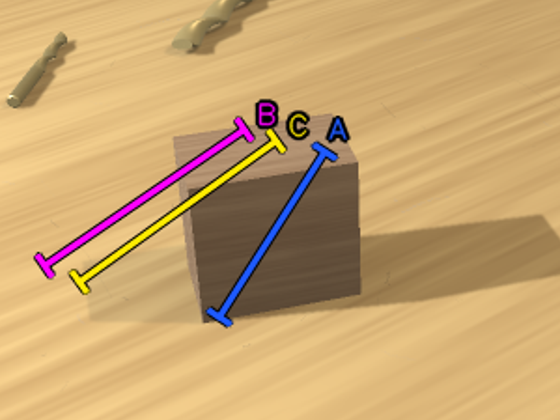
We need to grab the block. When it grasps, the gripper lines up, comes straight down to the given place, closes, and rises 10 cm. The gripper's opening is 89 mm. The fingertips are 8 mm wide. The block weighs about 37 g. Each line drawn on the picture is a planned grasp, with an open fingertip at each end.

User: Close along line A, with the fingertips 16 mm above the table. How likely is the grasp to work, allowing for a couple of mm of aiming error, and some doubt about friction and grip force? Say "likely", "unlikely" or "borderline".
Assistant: likely
